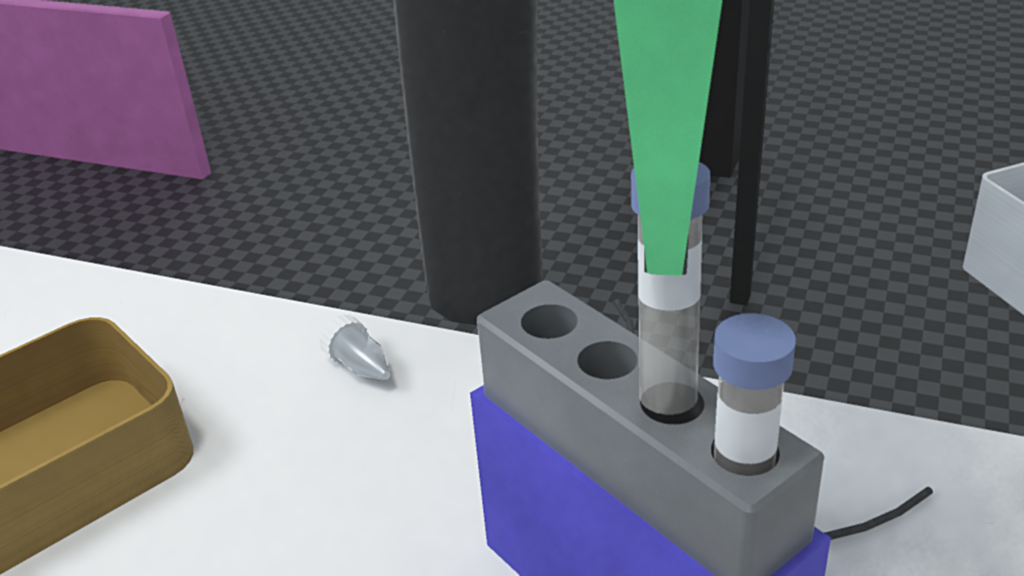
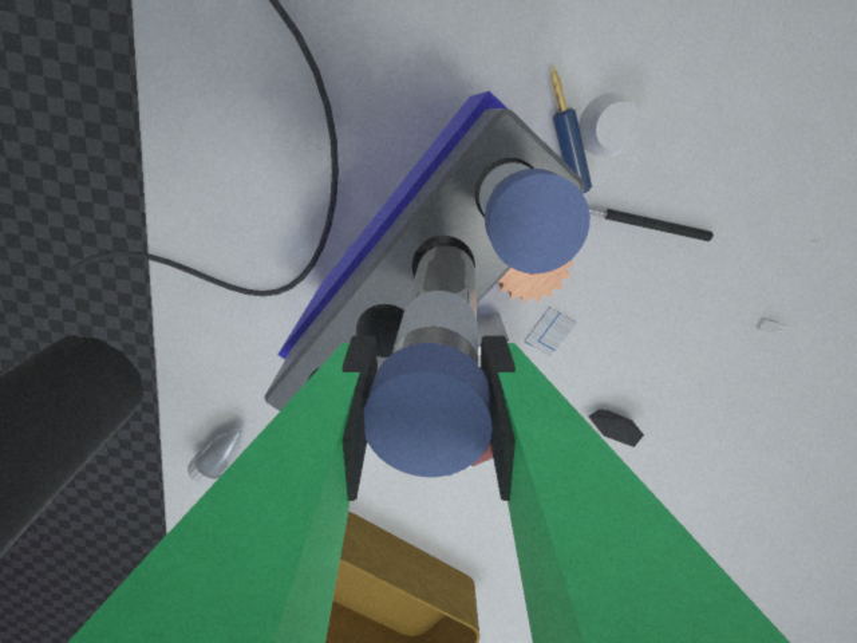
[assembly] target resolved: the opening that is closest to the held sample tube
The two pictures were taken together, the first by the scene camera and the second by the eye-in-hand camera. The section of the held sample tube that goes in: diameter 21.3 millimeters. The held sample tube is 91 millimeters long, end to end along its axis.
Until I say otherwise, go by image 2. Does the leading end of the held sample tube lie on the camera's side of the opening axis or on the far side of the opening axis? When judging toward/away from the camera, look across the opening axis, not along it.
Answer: Far side
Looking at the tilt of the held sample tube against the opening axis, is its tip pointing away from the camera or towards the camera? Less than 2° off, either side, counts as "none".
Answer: none
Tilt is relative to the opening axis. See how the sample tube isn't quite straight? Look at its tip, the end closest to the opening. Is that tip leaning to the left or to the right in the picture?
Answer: Right
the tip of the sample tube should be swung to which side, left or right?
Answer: left
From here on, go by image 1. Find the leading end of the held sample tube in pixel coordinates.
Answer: (668, 398)
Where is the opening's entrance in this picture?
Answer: (672, 402)
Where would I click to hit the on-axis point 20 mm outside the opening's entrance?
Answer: (673, 361)
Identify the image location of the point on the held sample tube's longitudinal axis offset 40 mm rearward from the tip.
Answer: (669, 306)
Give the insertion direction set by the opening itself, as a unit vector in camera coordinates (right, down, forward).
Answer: [0.06, 0.82, 0.57]
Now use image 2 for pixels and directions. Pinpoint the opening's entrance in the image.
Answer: (443, 266)
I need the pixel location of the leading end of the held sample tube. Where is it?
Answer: (446, 272)
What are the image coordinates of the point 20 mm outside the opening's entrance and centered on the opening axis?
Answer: (445, 284)
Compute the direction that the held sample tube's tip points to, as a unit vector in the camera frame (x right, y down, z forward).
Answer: [0.08, -0.42, 0.90]
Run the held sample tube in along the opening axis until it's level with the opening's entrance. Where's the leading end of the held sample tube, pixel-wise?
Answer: (445, 270)
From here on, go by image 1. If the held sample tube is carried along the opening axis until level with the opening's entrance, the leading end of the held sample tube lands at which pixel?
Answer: (668, 404)
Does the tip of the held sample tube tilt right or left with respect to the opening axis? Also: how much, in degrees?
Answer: Right, 1°
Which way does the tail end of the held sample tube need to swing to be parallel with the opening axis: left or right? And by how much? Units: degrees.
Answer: Right, 1°
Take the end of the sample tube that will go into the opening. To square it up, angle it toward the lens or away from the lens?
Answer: Away from the lens
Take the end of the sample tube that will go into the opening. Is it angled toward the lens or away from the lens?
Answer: Toward the lens
